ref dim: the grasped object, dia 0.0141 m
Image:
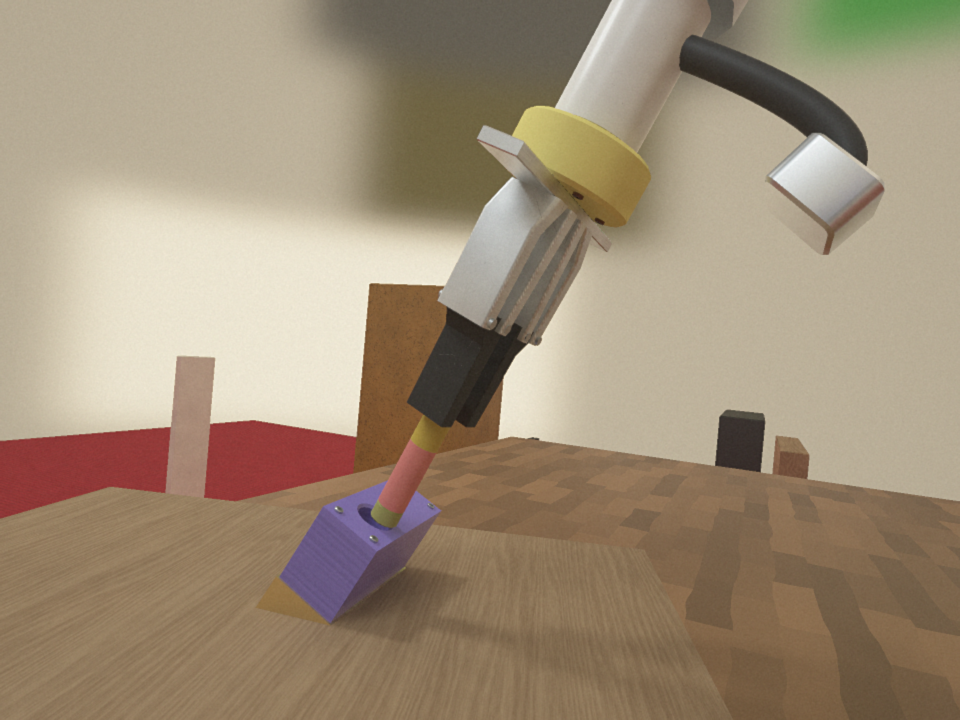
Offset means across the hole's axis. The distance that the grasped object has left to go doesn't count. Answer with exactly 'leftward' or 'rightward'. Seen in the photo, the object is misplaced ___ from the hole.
rightward

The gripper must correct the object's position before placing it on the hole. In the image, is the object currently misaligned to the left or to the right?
To the right

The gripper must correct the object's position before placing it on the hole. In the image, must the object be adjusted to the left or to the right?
To the left

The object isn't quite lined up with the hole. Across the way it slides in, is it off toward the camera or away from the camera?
toward

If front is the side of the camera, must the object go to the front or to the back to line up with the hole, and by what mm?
To the back, 2 mm.

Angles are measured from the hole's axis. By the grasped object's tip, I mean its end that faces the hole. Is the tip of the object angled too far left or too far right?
Too far right

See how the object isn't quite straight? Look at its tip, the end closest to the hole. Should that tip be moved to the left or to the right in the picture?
Left

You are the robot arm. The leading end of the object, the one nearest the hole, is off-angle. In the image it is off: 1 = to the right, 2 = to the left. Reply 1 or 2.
1
